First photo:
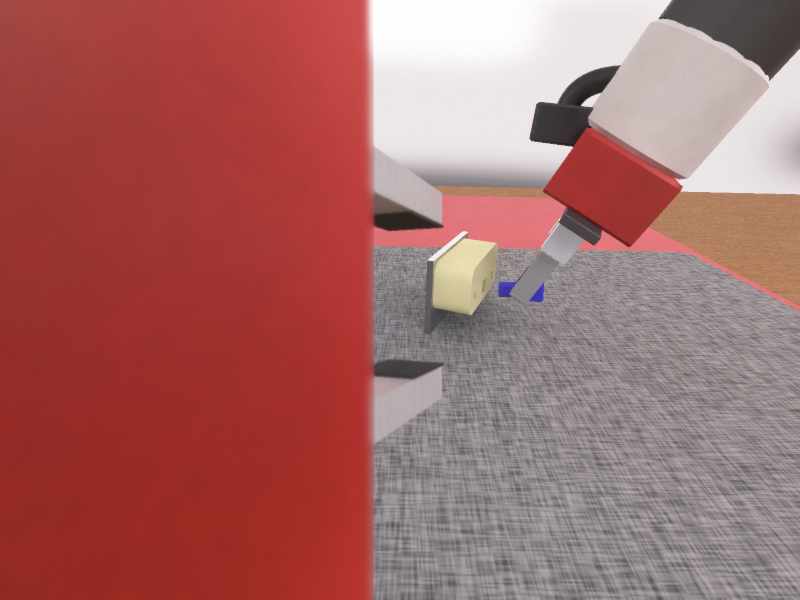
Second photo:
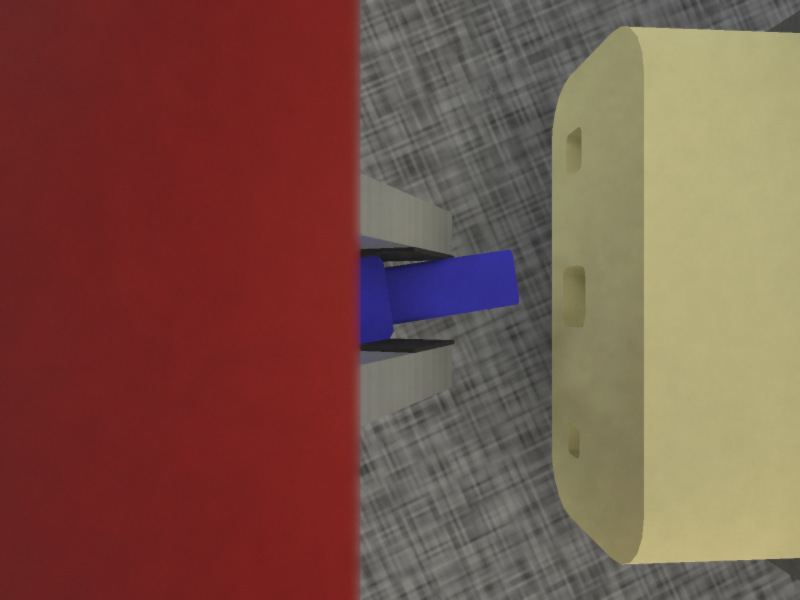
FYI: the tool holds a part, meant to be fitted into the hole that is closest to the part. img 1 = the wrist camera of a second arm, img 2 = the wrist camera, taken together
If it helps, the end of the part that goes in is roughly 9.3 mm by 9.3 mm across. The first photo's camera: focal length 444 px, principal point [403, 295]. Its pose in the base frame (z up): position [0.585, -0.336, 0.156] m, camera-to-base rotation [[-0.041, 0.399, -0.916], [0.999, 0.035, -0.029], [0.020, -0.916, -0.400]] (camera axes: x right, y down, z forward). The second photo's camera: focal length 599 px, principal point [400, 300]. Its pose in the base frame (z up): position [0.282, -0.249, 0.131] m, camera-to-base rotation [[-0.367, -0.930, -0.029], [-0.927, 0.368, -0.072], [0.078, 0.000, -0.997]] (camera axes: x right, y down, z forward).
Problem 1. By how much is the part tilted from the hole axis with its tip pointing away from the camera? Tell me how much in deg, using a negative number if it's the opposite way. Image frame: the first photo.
-6

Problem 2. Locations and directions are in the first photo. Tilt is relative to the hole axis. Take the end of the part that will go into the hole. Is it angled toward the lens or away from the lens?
Toward the lens

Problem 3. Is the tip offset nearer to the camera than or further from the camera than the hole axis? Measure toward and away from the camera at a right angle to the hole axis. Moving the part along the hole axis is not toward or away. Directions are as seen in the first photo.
nearer

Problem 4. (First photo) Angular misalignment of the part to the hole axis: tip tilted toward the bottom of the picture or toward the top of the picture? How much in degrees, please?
9° down

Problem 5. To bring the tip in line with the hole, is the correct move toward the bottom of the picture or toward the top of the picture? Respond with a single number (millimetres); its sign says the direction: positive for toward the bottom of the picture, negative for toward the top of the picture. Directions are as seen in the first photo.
-0.9

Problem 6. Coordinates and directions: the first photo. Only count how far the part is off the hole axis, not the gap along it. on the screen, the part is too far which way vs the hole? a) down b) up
a

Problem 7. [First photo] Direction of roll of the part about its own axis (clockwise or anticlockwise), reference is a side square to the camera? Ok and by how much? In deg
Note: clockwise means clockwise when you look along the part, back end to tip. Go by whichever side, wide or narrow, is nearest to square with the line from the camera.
Can't tell exactly from this view: somewhere between 6° anticlockwise and 44° anticlockwise. A closer look or another angle would help.
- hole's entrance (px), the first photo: [483, 285]
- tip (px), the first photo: [498, 289]
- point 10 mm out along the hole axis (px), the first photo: [496, 287]
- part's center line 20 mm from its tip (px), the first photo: [526, 289]
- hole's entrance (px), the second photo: [573, 296]
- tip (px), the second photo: [506, 277]
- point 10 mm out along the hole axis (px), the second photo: [517, 296]
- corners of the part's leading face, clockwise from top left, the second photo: [493, 253], [512, 248], [520, 304], [500, 304]
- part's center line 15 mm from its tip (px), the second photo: [422, 290]
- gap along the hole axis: 12.1 mm
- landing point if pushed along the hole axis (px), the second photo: [574, 278]
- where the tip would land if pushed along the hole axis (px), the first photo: [482, 286]

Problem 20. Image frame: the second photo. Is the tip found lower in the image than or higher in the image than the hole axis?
higher

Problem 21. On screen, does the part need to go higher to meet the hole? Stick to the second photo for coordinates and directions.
No
